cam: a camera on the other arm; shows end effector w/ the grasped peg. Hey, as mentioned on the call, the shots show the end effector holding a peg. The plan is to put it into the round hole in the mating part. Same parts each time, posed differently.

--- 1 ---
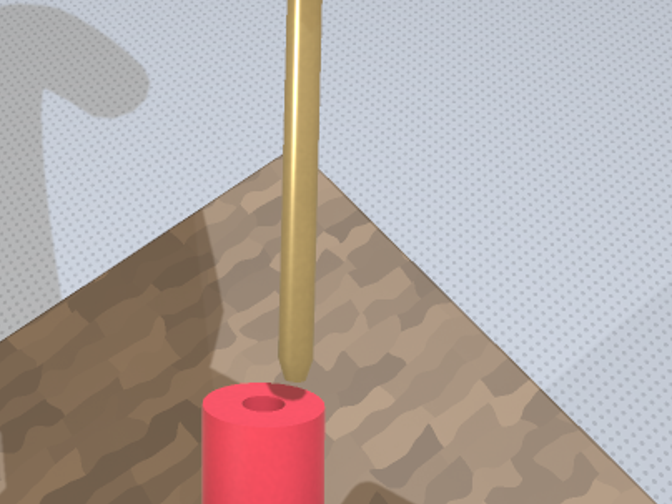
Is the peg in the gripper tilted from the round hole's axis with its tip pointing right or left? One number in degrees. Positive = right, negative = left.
-1
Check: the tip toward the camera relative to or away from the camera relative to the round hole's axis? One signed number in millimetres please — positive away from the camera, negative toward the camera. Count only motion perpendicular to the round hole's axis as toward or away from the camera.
1.3
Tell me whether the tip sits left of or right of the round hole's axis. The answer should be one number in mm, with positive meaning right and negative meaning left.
4.3
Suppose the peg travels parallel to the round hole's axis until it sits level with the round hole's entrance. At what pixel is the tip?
(295, 401)
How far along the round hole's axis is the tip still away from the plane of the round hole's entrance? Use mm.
3.0 mm

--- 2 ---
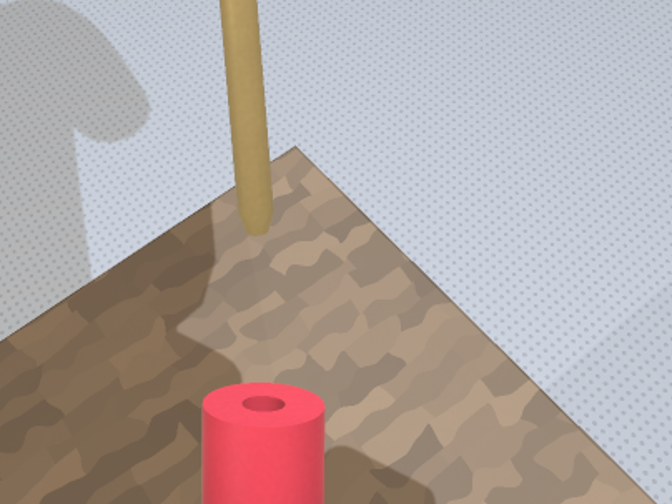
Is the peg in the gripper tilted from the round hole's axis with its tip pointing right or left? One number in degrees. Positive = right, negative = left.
5
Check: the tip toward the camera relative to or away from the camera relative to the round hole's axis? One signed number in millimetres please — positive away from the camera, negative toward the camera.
-0.9
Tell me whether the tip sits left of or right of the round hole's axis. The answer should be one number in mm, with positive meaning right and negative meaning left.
-0.8
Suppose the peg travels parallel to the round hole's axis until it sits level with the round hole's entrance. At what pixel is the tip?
(257, 405)
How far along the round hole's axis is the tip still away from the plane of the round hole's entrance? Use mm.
23.4 mm
